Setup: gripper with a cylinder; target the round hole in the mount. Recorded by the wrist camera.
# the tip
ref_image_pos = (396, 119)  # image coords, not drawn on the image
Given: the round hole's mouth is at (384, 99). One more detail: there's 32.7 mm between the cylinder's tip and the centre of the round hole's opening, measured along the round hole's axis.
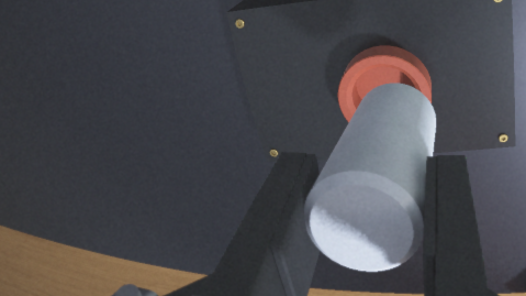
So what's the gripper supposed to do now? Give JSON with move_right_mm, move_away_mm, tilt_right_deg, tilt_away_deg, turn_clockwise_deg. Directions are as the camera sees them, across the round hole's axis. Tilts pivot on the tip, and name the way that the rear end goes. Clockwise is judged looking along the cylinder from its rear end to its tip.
{"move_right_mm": -5.9, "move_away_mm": 11.1, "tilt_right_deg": 4, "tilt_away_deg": 7, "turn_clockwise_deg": 0}
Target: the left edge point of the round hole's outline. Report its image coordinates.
(351, 92)
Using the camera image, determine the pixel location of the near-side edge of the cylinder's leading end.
(403, 88)
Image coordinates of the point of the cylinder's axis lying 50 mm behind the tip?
(370, 199)
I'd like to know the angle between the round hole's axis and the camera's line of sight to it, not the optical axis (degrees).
28°
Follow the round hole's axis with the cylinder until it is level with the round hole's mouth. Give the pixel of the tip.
(403, 77)
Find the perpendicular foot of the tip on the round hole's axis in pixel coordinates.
(374, 143)
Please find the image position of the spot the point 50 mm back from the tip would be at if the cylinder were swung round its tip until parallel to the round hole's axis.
(380, 222)
